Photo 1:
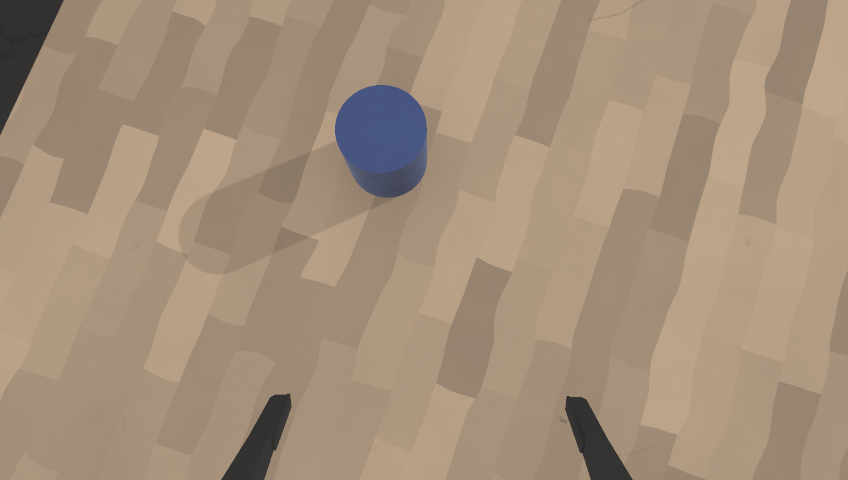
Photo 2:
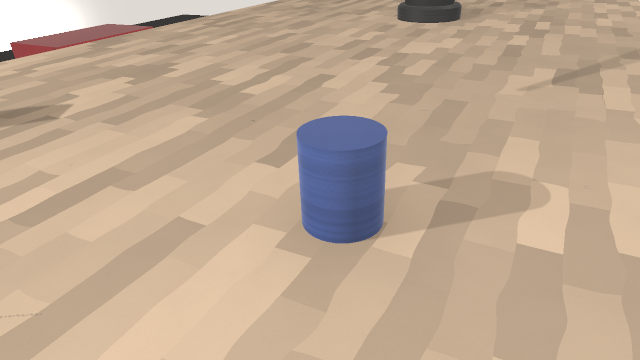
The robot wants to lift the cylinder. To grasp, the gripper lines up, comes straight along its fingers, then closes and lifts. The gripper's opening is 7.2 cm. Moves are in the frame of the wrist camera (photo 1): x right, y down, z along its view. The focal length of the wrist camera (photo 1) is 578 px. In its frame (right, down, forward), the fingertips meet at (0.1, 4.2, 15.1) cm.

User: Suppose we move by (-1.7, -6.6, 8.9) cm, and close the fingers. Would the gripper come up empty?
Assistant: Yes.

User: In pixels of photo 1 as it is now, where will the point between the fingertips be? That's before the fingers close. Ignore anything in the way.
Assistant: (385, 183)

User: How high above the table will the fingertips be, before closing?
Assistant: 1.2 cm

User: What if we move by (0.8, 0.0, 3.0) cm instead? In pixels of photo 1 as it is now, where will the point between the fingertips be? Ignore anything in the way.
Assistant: (451, 374)

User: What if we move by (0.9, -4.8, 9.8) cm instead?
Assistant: (446, 227)

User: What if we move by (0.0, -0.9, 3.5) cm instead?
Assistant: (427, 344)
